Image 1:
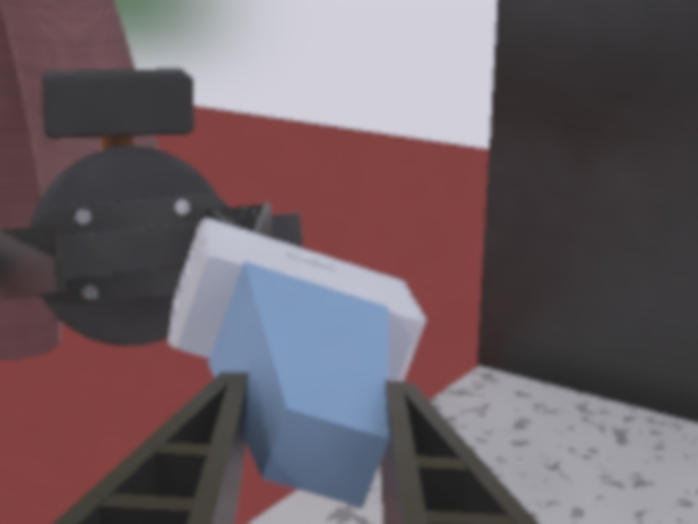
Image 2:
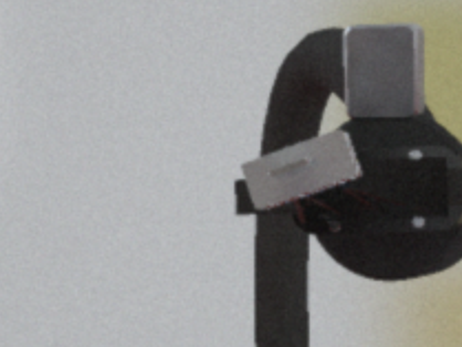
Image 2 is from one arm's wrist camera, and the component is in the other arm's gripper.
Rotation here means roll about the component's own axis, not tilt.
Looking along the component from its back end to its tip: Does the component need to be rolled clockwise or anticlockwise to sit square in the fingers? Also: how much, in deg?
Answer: 16 degrees anticlockwise
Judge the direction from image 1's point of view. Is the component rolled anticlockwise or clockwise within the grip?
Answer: Clockwise
